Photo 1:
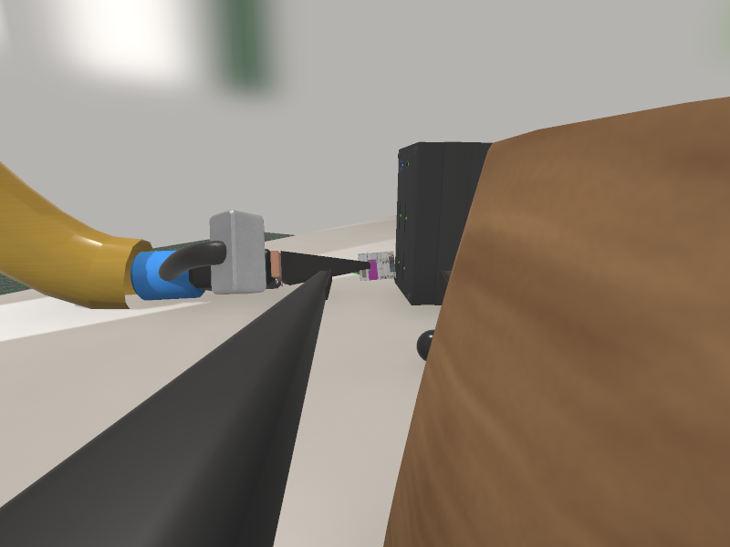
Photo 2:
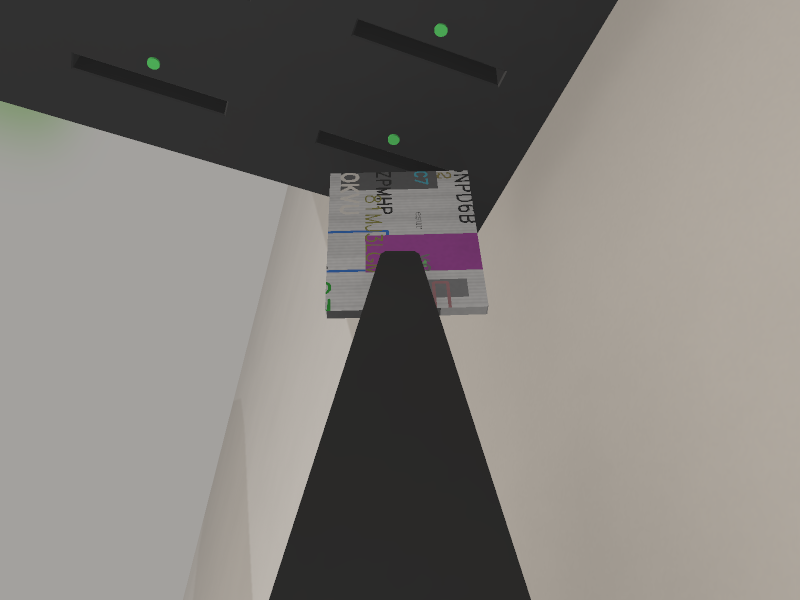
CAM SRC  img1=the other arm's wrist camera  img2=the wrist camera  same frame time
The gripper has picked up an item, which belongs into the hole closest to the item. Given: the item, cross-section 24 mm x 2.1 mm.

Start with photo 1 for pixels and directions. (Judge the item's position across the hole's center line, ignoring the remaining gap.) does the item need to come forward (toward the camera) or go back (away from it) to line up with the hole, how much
forward, 1.5 mm

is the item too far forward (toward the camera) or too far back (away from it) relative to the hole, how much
too far back, 1.5 mm

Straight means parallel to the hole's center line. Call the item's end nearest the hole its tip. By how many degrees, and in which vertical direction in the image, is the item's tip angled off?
4° up

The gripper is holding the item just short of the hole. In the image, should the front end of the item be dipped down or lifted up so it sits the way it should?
down

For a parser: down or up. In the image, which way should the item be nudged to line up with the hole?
up
